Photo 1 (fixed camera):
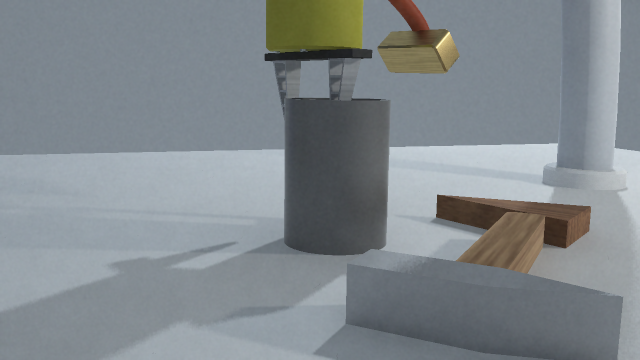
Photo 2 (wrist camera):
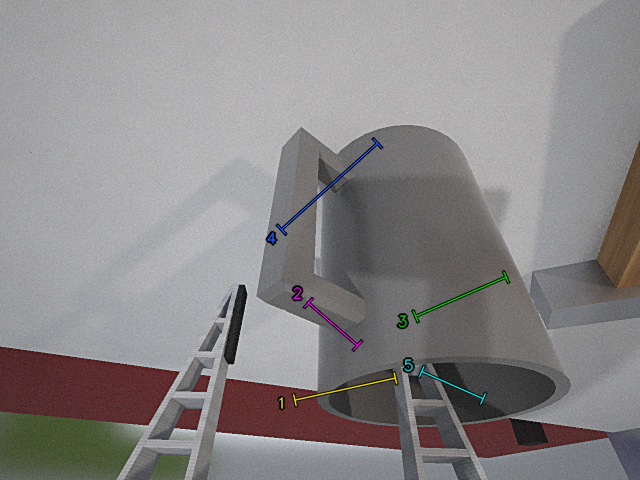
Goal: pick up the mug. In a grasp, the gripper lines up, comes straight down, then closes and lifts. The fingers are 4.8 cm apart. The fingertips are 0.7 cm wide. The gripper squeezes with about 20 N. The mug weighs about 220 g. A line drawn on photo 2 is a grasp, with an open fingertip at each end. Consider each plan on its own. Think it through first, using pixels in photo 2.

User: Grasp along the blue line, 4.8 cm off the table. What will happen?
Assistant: Open fingertips: (281, 229) and (377, 143)
Way in: clear.
The fingers overlap it by 4.1 cm from their tips.
Width at the pads: 1.1 cm
Once gripped, the pads press on it about 10° from head-on.
Weight: about 220 g
Center of mass: (396, 251), 4.8 cm horizontally from the middle of where it's gripped
The pads can hold that.
Answer: It's held firmly, and lifts cleanly.

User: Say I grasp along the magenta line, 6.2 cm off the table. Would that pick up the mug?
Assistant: Open fingertips: (308, 302) and (357, 345)
Way in: clear.
The fingers overlap it by 3.9 cm from their tips.
They only catch its edge, so the first finger pushes it aside.
Answer: No

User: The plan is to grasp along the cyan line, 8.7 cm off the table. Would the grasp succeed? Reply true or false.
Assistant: Open fingertips: (421, 371) and (483, 398)
Way in: clear.
The fingers overlap it by 1.4 cm from their tips.
Width at the pads: 0.4 cm
Once gripped, the pads press on it head-on.
Weight: about 220 g
Center of mass: (396, 251), 4.1 cm horizontally from the middle of where it's gripped
The pads can hold that.
Answer: true

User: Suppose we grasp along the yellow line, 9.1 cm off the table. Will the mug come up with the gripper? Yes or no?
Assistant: Open fingertips: (294, 400) and (395, 378)
Way in: clear.
The fingers overlap it by 0.9 cm from their tips.
Width at the pads: 0.3 cm
Once gripped, the pads press on it about 5° from head-on.
Weight: about 220 g
Center of mass: (396, 251), 3.4 cm horizontally from the middle of where it's gripped
The pads can hold that.
Answer: Yes
